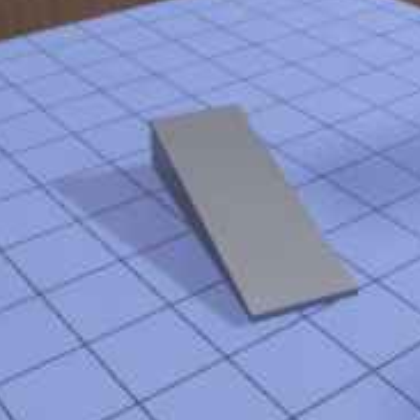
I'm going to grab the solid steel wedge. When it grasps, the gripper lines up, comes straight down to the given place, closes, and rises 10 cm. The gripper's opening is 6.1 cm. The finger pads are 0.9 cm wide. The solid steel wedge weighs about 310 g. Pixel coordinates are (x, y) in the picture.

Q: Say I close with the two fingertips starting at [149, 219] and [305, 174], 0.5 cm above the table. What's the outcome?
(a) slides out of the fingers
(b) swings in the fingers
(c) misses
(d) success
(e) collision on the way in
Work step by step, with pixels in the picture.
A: Way in: clear.
The fingers overlap it by 1.0 cm from their tips.
Width at the pads: 3.5 cm
Once gripped, the pads press on it about 5° from head-on.
Weight: about 310 g
Center of mass: [230, 189], 0.1 cm horizontally from the middle of where it's gripped
The pads can hold that.
Answer: d
